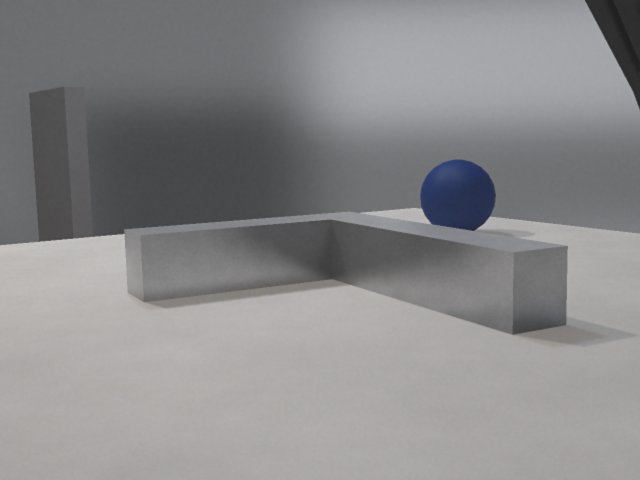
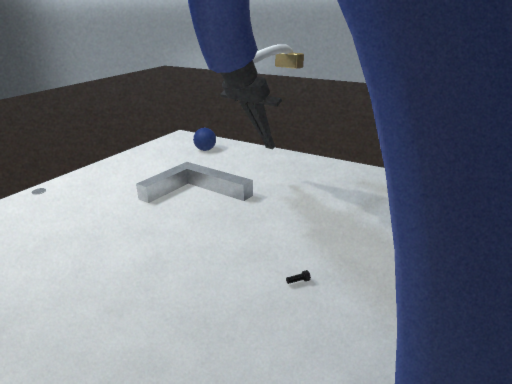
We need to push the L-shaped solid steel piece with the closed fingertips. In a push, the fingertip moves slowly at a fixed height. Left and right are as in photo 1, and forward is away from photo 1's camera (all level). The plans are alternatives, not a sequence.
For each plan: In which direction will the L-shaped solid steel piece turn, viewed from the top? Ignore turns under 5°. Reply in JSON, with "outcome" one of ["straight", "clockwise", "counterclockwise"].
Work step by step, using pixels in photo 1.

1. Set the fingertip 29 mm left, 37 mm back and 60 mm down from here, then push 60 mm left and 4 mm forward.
Center of mass: (342, 258)
Path: (631, 311) to (459, 312)
Looking along the push, its line passes 63 mm left of the center of mass.
Pushing on the left turns it clockwise.
Answer: {"outcome": "clockwise"}

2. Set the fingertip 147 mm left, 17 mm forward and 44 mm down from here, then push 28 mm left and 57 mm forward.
Center of mass: (342, 258)
Path: (301, 251) to (245, 234)
Looking along the push, its line passes 23 mm left of the center of mass.
Pushing on the left turns it clockwise.
Answer: {"outcome": "clockwise"}
